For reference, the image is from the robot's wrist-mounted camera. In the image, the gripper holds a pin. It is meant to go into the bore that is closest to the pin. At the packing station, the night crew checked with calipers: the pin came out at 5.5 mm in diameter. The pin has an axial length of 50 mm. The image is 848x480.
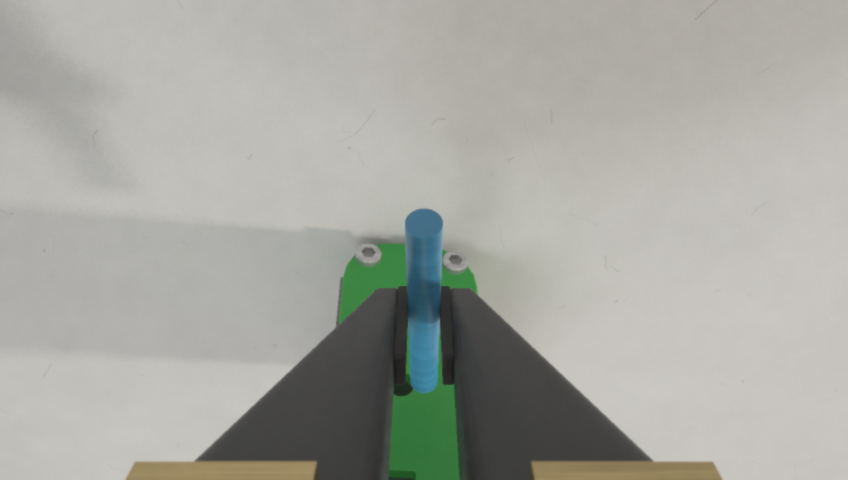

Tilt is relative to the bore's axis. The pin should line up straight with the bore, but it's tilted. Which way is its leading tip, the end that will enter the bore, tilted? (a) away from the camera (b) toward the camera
a
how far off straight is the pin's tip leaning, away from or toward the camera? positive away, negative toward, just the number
+5°
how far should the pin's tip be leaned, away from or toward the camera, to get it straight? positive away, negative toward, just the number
-5°
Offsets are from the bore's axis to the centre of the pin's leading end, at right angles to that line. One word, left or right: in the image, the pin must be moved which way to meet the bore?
left
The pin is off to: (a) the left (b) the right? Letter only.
b
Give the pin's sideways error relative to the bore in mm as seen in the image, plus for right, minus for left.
+4.5 mm
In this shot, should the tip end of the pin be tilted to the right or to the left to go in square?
It should be tilted to the left.
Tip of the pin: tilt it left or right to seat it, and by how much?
Left by 7°
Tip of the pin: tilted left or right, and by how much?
Right by 7°
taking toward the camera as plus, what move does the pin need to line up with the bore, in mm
-2.5 mm
